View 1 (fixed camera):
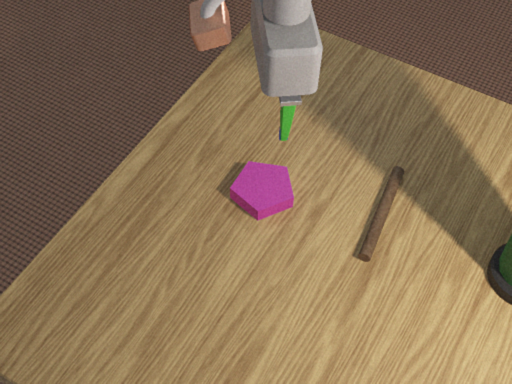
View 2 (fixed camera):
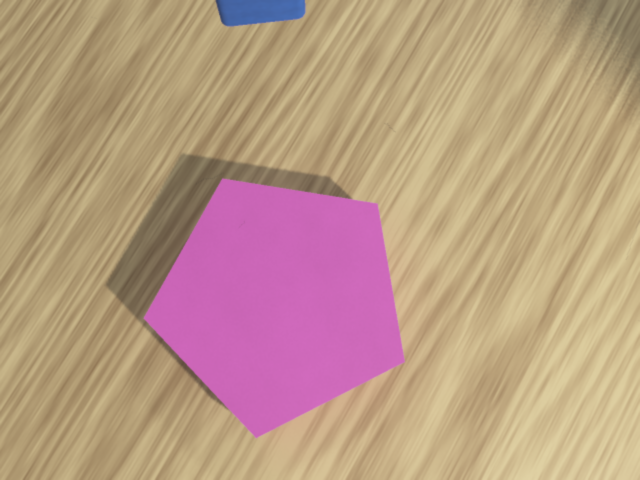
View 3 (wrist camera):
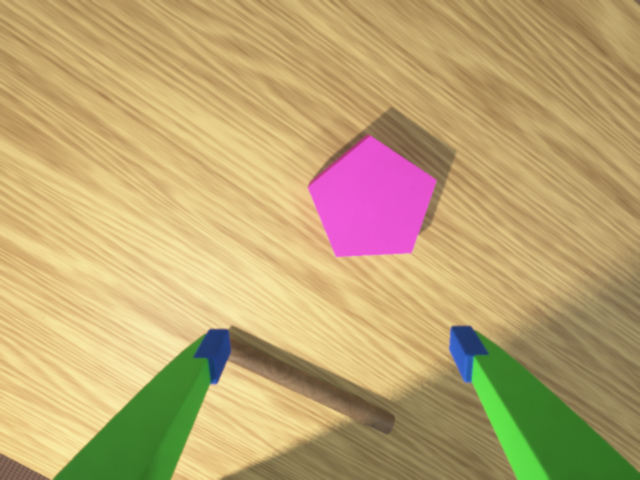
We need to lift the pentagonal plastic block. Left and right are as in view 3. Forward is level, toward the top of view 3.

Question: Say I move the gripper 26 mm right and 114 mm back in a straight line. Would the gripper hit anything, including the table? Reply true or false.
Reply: false
